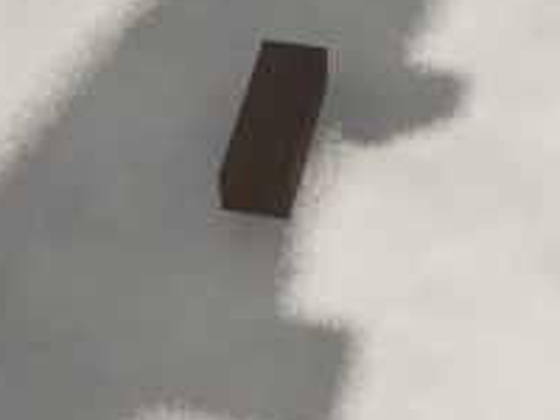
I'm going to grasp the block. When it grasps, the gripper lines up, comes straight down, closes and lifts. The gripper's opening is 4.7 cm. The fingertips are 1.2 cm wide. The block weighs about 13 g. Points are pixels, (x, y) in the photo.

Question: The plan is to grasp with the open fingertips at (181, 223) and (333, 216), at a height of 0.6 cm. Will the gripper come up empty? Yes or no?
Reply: Yes
